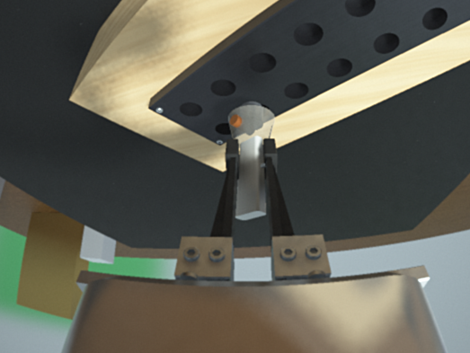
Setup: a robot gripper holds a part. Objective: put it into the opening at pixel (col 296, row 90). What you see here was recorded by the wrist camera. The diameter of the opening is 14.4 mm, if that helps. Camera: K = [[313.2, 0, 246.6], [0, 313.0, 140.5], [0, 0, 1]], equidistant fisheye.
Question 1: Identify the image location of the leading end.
(251, 108)
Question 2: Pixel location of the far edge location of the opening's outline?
(296, 98)
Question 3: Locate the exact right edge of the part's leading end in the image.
(262, 107)
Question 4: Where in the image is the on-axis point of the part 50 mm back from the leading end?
(250, 193)
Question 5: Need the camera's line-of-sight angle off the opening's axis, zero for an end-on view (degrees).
50°
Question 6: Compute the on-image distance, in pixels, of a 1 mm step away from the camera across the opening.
1.1
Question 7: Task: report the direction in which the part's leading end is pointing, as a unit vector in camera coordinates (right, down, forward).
[0.01, -0.85, 0.53]
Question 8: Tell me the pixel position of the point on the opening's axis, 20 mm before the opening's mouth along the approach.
(300, 119)
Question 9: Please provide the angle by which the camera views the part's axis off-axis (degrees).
52°
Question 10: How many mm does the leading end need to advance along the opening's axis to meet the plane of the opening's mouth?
11.5 mm
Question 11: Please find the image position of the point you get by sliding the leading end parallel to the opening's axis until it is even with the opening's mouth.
(251, 92)
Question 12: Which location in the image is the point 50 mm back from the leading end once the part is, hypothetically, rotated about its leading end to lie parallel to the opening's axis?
(253, 193)
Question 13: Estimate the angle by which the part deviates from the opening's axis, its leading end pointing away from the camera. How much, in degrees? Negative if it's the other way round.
1
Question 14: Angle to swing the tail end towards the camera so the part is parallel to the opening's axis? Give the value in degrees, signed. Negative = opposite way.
-1
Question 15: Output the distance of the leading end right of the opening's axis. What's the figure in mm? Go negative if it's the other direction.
-25.7
